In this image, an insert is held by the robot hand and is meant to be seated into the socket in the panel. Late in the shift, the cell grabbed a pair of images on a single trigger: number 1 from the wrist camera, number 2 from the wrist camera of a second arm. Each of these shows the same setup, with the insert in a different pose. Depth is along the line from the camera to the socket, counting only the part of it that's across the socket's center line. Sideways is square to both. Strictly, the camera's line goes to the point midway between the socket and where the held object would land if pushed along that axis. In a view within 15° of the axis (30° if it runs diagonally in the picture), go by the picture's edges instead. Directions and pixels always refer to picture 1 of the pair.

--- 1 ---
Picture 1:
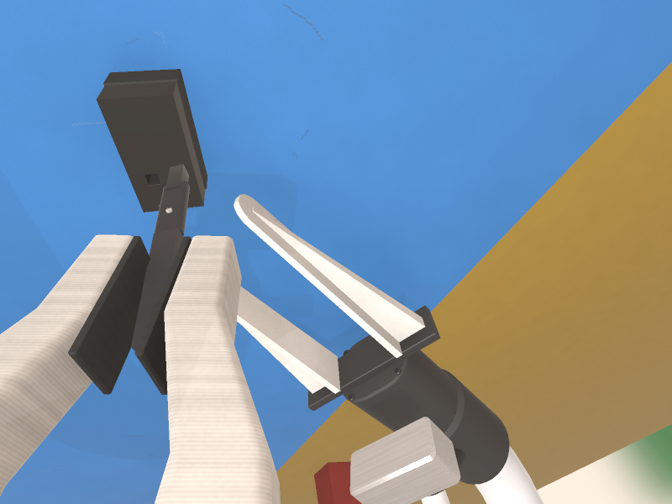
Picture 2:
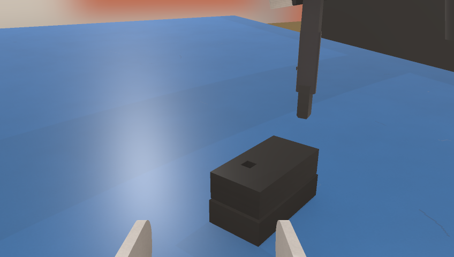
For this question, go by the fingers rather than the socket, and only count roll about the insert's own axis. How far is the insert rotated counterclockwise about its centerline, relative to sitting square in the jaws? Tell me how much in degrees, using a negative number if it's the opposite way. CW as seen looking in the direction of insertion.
10
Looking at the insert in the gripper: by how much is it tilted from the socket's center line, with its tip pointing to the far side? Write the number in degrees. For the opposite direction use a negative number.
0
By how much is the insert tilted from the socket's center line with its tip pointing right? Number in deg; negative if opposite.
0
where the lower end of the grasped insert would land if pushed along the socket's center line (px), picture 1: (184, 140)

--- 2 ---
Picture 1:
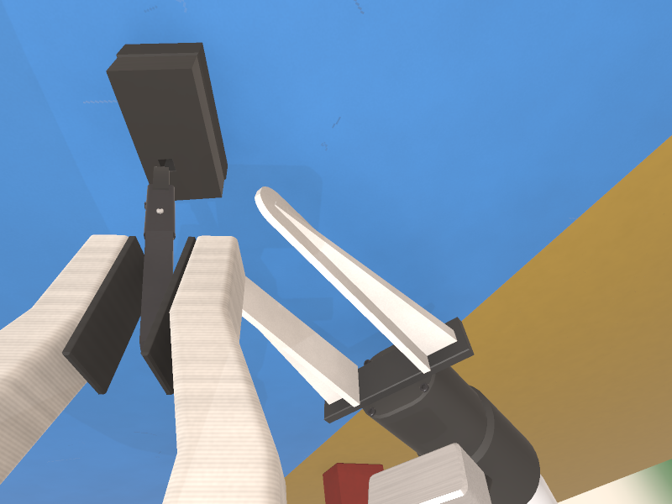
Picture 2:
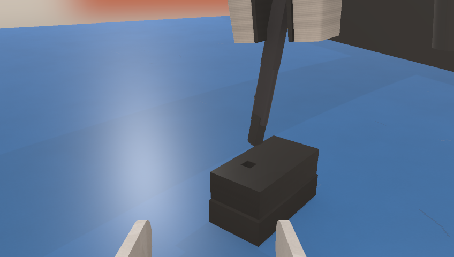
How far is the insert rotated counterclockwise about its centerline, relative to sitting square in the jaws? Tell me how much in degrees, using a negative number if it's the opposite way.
-13
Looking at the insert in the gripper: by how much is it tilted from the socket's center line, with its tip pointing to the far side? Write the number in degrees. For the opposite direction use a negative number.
5
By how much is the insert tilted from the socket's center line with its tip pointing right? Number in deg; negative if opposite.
-8
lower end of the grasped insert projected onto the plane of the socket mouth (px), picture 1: (166, 158)

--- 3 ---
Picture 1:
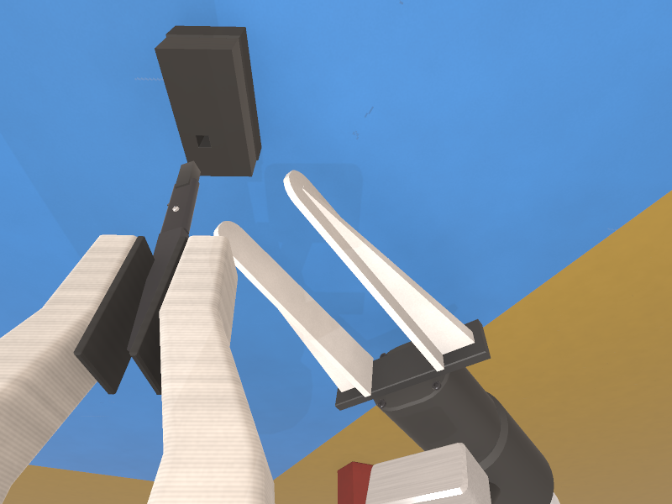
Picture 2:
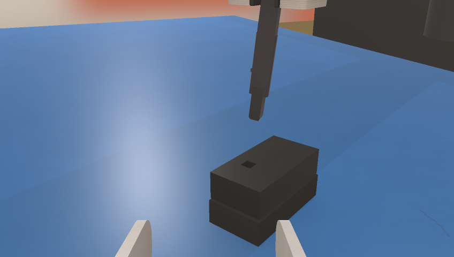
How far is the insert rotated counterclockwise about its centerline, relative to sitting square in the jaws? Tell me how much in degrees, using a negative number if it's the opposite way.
16
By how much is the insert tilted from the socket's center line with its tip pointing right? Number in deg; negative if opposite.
-6
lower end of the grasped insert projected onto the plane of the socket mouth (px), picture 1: (206, 137)

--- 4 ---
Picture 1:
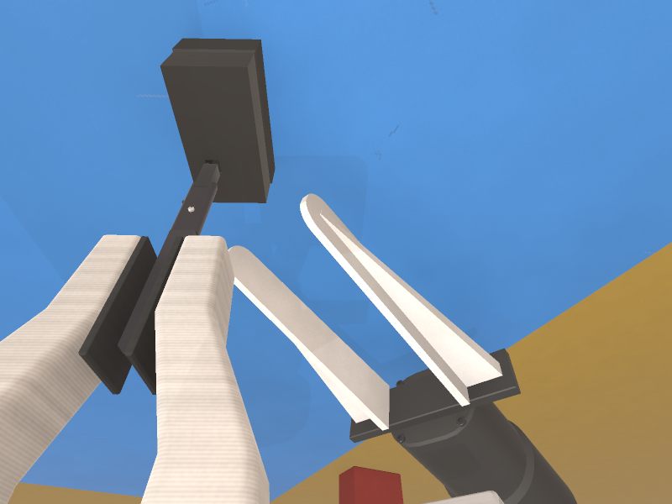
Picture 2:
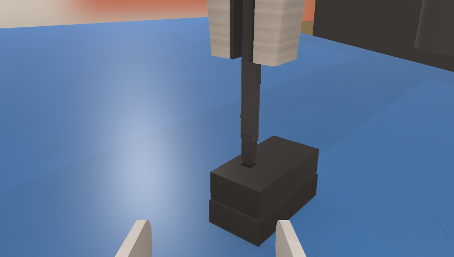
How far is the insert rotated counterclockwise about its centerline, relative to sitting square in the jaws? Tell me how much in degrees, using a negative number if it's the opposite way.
0
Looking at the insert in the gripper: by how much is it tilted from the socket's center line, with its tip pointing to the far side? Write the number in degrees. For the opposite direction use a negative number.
0
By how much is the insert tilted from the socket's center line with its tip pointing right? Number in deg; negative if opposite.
0
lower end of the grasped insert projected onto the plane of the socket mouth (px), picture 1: (213, 166)

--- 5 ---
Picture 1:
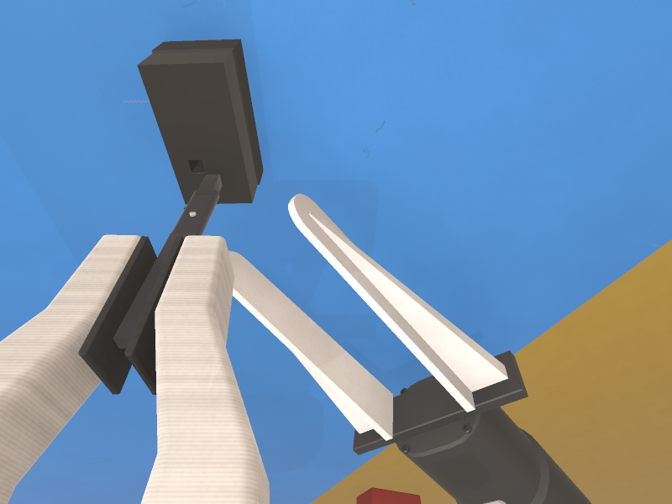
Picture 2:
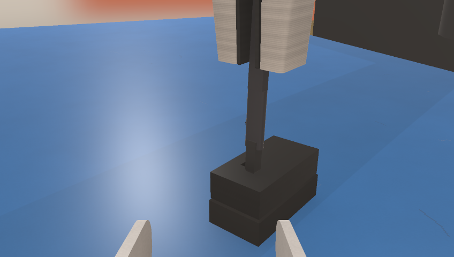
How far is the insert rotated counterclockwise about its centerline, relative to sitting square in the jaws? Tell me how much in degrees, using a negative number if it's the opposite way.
1
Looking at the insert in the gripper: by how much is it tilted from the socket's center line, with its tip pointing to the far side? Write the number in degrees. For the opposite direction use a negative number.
2
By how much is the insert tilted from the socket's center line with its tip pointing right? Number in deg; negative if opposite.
1
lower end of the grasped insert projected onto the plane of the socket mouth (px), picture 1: (215, 177)

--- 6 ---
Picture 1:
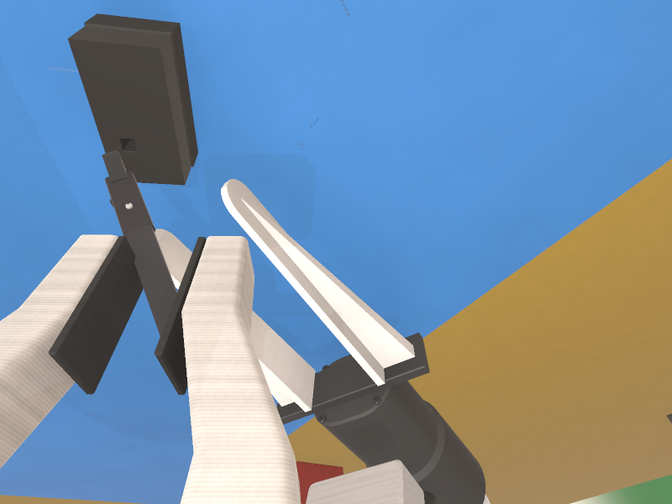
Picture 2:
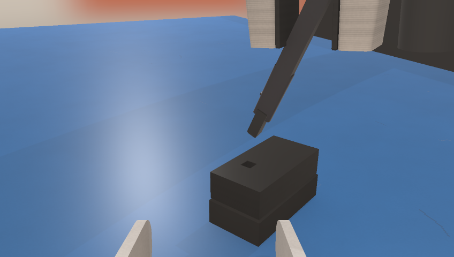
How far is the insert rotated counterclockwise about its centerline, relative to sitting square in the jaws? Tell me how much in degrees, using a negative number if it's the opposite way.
-3
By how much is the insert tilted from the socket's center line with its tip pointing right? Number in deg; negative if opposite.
-26
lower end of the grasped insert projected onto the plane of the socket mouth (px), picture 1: (125, 136)
